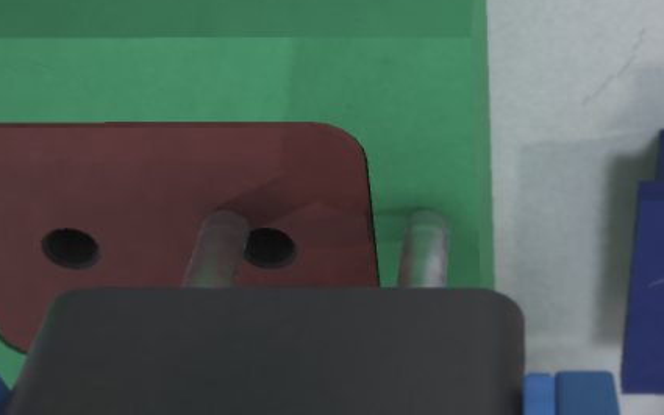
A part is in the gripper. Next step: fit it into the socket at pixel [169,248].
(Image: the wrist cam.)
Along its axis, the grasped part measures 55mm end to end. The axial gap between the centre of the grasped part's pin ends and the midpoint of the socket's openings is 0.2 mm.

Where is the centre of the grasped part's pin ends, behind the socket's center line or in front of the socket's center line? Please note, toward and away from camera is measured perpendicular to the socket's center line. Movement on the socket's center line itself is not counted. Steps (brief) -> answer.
Tip at [327, 223], socket at [169, 248]
Gap along the axis ≈ 0.2 mm
Pushed straight in, it lands at [328, 221]
Its miss has a component of 60.7 px toward the viewer
Scale that way ≈ 7.34 px/mm
Offset = 60.7 / 7.34 = 8.3 mm
=> in front
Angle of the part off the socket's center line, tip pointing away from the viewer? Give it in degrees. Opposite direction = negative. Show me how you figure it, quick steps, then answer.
Tip at [327, 223]
20 mm back along its center line: [290, 398]
If it were straight, that would be at [291, 403]
The difference has a component of 4.6 px toward the viewer
At about 7.94 px/mm, that's 4.6 / 7.94 = 0.6 mm
Its rear end leans asin(0.6 / 20) = 2° that way, so its tip points away from the viewer
=> 2
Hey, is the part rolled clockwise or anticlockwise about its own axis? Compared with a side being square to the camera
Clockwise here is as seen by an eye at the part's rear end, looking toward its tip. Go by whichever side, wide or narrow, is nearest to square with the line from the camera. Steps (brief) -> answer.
Across its tip, its midline runs from [205, 223] to [450, 223]
Square to the camera, that would run from [205, 201] to [447, 245]
So it's rolled about 14° anticlockwise
=> anticlockwise
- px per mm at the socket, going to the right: 10.6
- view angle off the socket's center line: 49°
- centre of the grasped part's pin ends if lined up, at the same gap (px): [168, 250]
